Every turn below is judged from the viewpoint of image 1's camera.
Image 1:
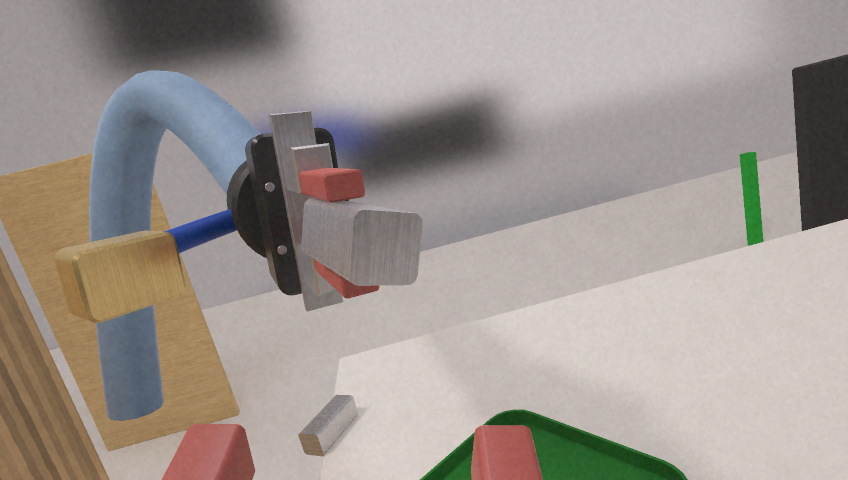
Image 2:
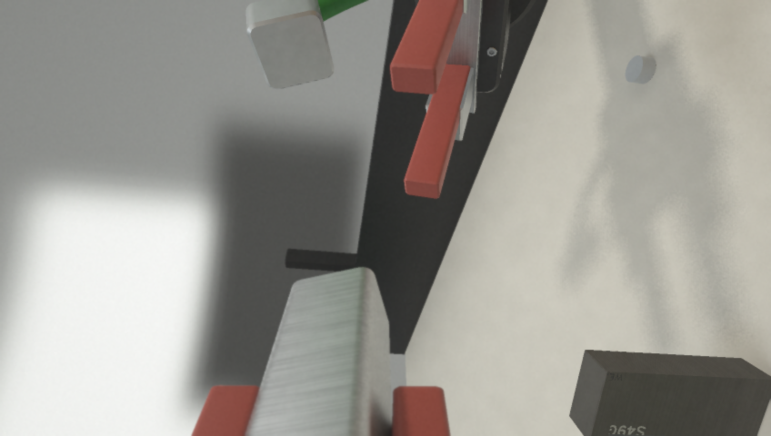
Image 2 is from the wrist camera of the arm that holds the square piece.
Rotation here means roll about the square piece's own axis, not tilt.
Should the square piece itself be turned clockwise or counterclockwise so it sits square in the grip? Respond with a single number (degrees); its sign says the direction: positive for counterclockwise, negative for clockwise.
14
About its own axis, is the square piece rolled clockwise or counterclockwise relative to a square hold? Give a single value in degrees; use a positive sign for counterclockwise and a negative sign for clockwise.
-14
